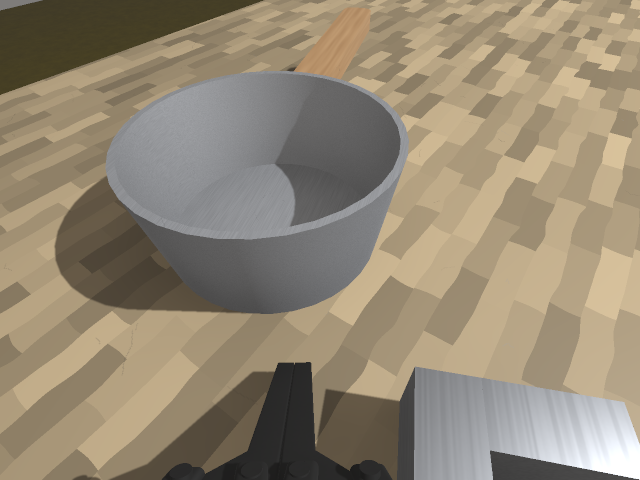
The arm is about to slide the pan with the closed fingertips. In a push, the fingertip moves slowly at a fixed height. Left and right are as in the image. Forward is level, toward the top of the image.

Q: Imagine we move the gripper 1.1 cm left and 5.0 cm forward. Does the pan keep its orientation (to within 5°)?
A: Yes

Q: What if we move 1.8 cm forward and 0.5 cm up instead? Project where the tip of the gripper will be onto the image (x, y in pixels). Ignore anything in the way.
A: (296, 334)

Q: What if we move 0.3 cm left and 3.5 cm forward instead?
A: (292, 306)

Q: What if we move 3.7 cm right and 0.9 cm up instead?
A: (394, 374)
